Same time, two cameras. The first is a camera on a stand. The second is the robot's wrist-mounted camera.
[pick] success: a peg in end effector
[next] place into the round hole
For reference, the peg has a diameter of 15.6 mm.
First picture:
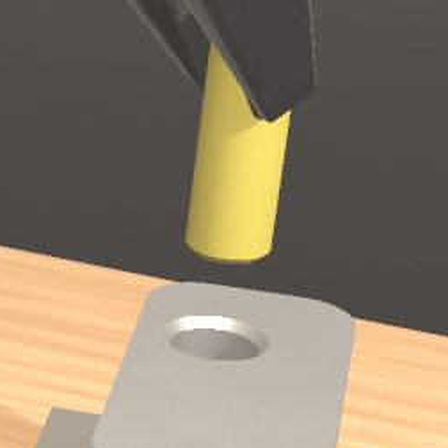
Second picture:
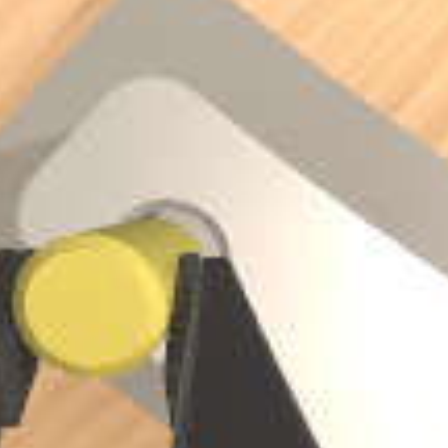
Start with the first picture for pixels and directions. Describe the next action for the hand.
It's lined up and straight, so guide it straight in.
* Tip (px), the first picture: (226, 251)
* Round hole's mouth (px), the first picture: (215, 337)
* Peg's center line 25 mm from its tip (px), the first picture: (244, 125)
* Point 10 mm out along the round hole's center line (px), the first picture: (221, 290)
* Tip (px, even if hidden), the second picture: (153, 267)
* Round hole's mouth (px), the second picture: (167, 258)
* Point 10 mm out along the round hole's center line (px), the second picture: (160, 262)
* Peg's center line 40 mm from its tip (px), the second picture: (103, 298)
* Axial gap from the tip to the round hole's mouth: 18.0 mm
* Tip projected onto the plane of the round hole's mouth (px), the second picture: (168, 258)
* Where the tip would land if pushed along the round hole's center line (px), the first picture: (215, 338)
